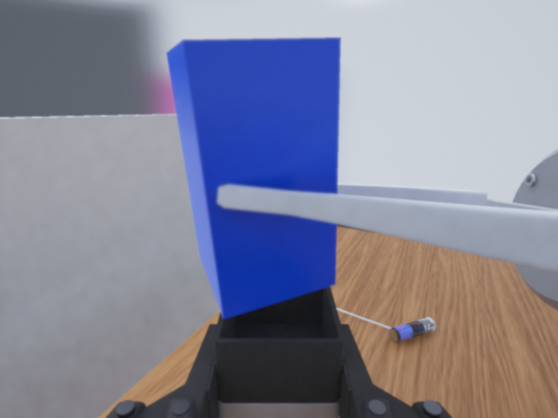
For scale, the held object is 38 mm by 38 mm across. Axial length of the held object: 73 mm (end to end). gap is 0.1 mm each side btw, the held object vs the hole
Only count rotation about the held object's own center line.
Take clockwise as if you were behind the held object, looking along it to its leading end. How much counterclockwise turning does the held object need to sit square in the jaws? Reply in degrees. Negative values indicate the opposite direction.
-21.4

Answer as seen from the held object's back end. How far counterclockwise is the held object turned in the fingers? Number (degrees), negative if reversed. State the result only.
21.4

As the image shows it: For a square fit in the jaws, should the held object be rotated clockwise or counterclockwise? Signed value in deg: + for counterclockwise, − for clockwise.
-21.4
